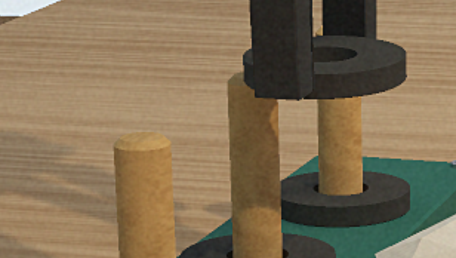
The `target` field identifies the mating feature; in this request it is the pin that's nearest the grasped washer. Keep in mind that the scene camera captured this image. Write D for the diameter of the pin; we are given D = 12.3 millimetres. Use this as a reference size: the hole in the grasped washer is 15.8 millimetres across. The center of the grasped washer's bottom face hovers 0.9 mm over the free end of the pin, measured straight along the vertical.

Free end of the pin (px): (252, 74)
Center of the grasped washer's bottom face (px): (325, 78)
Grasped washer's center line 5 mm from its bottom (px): (324, 58)
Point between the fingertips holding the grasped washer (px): (319, 67)
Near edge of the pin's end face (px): (251, 78)
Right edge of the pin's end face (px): (270, 74)
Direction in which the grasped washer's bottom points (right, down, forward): [0.01, 0.95, 0.31]
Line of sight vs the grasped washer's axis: 76 degrees
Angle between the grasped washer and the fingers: 0 degrees
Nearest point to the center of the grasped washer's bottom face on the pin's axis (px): (251, 71)
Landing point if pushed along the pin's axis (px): (325, 82)
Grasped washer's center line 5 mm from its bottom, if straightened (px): (324, 58)
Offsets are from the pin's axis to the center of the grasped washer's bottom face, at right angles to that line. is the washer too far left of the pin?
no
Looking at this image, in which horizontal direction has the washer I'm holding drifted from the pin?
To the right.
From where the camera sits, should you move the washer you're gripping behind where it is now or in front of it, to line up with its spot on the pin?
Behind
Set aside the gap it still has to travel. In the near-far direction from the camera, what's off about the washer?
It's too near the camera.
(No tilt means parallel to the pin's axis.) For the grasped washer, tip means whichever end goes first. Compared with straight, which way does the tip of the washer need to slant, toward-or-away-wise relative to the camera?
Toward the camera
